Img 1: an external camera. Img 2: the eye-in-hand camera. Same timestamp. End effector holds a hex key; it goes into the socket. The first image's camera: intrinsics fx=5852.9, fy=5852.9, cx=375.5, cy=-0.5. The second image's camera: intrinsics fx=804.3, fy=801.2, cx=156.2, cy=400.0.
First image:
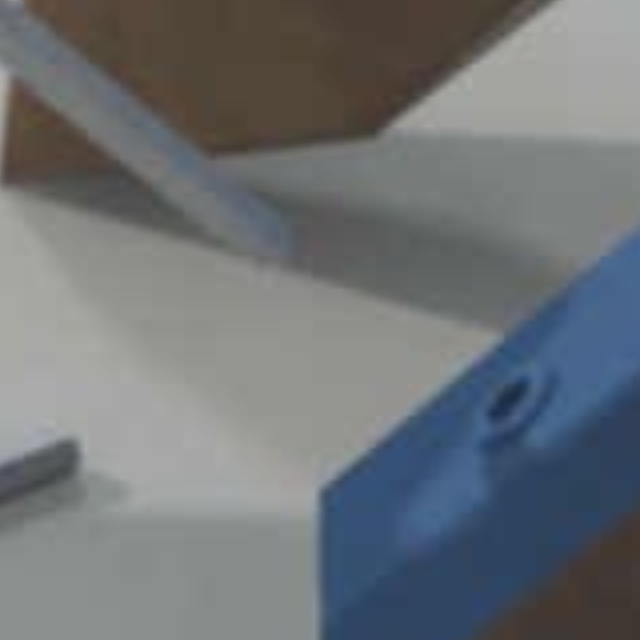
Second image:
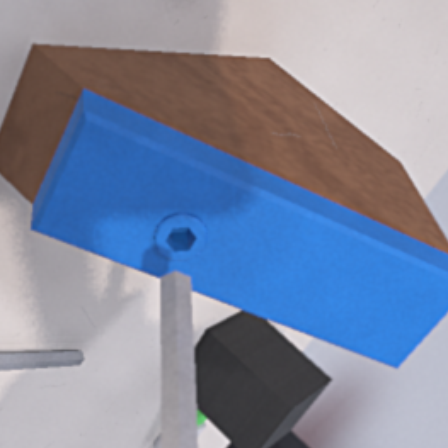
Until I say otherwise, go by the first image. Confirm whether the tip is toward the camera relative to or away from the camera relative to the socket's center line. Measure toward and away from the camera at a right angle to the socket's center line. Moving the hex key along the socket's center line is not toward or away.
away

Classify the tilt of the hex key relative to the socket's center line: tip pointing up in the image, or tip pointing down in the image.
up

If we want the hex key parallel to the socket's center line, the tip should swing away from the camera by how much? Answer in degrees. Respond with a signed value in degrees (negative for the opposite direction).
-9.0
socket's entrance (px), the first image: (507, 400)
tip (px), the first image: (273, 247)
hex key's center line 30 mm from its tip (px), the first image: (28, 51)
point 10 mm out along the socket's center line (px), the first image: (427, 328)
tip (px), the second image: (175, 282)
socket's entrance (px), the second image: (181, 239)
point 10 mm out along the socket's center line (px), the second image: (186, 271)
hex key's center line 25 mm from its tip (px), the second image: (178, 416)
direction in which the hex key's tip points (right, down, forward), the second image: [0.00, -0.79, 0.61]
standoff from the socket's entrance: 23 mm
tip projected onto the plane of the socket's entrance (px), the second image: (164, 205)
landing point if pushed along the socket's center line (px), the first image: (457, 410)
